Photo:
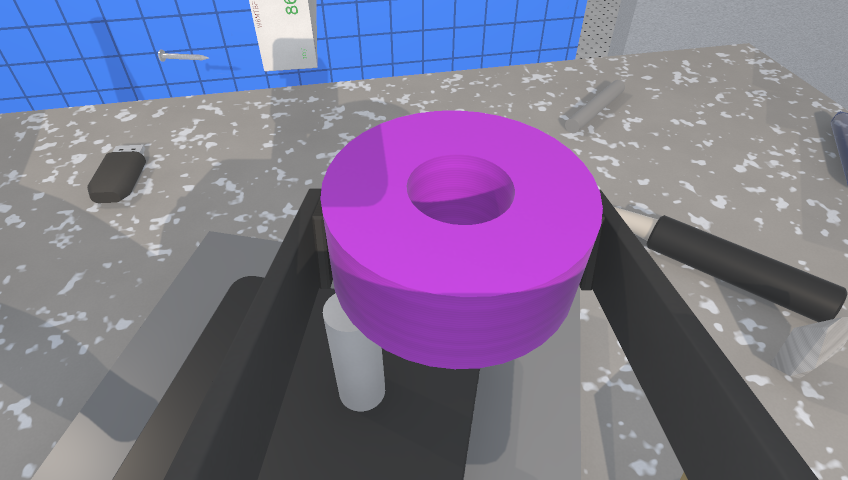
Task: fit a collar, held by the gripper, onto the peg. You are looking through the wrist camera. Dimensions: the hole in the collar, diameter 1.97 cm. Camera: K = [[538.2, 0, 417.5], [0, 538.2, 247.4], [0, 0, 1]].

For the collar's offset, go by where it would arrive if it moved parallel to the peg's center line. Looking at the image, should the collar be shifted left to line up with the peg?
Yes

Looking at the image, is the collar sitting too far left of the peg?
No

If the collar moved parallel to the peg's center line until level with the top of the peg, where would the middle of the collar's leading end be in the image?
x=450, y=313

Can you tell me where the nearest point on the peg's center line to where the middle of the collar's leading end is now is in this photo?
x=343, y=259

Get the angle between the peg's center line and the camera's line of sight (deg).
39.6

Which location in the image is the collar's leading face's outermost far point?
x=442, y=186

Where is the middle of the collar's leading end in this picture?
x=453, y=264

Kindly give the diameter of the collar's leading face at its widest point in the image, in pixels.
242

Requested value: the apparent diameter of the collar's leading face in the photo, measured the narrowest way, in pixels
182

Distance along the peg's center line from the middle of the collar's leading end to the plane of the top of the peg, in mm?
16.7 mm

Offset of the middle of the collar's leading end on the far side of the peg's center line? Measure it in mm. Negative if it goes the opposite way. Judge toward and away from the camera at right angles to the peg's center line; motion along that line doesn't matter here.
-2.7

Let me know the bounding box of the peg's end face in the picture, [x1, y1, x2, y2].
[322, 288, 377, 331]

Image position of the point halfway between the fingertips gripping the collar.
x=453, y=222

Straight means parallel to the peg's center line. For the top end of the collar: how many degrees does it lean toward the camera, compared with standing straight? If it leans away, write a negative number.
+2.4°

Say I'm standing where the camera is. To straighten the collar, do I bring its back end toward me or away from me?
Away

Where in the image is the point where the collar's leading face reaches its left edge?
x=332, y=268
